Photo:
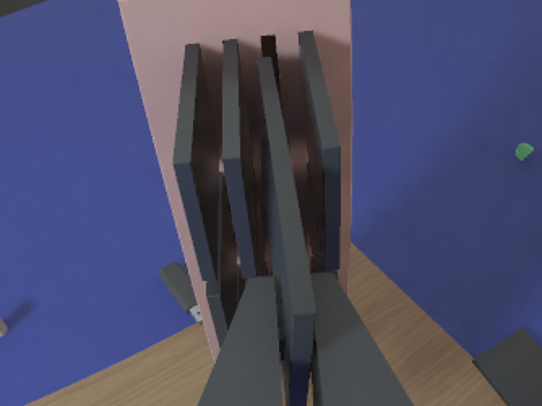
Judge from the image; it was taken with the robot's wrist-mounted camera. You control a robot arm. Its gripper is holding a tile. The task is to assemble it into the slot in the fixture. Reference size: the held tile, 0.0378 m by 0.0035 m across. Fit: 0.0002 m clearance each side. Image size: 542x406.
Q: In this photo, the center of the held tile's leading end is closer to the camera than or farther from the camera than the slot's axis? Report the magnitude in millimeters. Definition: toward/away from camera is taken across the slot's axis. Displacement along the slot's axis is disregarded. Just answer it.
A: Farther, 2.2 mm

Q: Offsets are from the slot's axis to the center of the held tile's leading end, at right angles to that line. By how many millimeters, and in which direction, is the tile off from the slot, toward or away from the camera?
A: 2.2 mm away from the camera

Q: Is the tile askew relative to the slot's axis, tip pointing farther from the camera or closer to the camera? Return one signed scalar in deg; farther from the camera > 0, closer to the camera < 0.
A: 1

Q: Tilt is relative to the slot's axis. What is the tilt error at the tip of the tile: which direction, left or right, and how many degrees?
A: Left, 2°

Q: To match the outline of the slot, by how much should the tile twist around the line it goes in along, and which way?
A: Anticlockwise, 4°.

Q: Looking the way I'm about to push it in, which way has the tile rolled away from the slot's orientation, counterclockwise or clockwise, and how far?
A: Clockwise, 4°.
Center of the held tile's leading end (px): (265, 119)
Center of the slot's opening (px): (274, 97)
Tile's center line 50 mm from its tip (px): (286, 269)
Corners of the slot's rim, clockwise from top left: (260, 36), (275, 34), (286, 150), (272, 151)
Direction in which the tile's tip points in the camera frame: [0.00, -0.54, 0.84]
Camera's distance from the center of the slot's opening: 15.9 cm

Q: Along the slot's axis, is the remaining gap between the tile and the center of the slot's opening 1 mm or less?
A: No
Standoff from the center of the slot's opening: 6.6 mm
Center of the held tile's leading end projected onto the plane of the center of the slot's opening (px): (264, 104)
